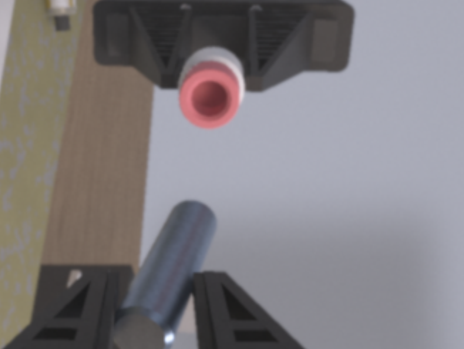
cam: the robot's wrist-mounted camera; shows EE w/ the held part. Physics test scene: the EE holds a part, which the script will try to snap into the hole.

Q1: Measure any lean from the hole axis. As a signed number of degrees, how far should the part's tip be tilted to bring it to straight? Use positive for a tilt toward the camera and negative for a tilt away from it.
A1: -4°

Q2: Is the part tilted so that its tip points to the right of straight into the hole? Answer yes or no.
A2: yes

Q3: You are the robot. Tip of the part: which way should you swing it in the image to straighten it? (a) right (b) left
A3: b

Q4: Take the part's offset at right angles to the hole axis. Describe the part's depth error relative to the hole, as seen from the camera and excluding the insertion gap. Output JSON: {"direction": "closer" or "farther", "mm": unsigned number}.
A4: {"direction": "farther", "mm": 12}

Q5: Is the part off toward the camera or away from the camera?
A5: away from the camera
